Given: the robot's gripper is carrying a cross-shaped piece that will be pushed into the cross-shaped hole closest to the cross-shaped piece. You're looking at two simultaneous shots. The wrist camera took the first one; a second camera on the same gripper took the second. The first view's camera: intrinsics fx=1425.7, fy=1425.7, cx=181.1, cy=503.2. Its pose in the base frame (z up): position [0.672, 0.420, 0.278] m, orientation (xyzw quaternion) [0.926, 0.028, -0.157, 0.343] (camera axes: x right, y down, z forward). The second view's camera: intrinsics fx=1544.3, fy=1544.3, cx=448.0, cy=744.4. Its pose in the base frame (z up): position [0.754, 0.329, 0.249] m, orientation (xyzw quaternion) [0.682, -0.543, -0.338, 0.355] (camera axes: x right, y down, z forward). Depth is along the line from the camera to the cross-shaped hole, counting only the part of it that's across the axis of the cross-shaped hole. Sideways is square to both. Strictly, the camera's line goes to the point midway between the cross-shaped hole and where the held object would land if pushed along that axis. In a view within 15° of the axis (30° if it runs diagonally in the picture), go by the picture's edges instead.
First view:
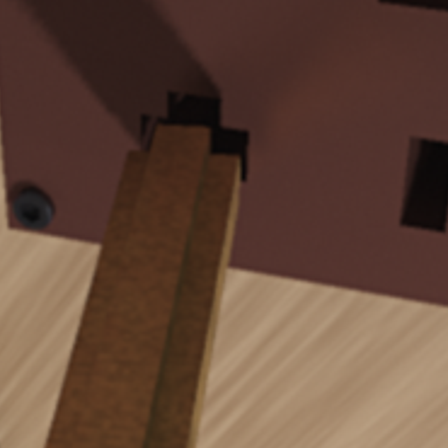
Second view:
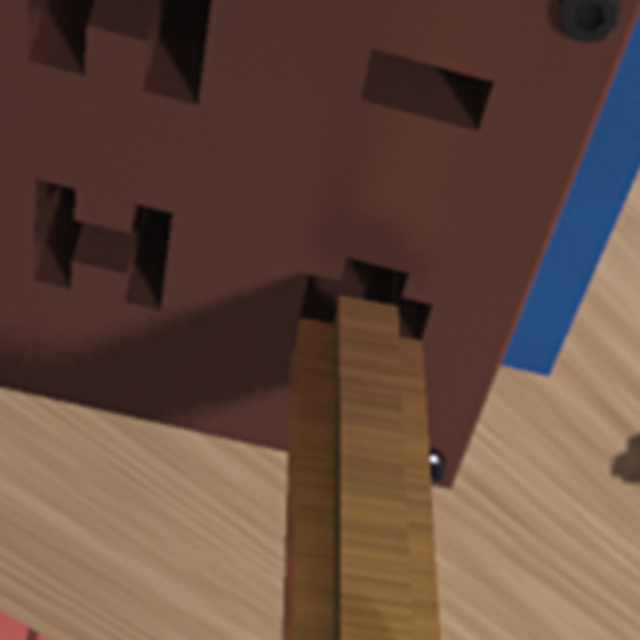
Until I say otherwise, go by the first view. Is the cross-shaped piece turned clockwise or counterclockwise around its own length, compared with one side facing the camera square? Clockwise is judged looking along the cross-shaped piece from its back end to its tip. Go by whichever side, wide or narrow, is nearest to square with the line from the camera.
Counterclockwise
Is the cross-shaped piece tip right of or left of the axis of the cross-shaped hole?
Right
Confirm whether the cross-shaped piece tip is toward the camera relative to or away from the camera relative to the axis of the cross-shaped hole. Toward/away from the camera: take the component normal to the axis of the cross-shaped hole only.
Toward
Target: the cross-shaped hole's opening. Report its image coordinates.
[193, 148]
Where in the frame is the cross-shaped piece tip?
[184, 173]
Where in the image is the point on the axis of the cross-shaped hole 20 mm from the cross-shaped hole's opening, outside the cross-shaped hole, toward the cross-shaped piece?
[149, 213]
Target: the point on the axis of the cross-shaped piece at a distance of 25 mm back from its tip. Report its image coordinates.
[160, 280]
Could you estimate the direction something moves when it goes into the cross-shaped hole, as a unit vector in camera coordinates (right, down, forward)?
[0.31, -0.63, 0.72]
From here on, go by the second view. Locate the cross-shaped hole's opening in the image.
[365, 312]
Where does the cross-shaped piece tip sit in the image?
[356, 351]
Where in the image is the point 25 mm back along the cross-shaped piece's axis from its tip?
[357, 477]
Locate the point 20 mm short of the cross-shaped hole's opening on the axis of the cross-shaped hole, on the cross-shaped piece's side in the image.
[348, 424]
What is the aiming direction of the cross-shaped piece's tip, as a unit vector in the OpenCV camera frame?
[-0.05, -0.76, 0.65]
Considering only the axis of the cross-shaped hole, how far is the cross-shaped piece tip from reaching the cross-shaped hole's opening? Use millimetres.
9 mm
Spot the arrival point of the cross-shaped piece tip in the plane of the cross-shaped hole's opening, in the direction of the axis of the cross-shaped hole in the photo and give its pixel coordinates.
[363, 303]
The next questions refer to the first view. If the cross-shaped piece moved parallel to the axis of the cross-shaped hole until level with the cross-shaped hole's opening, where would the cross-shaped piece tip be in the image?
[203, 146]
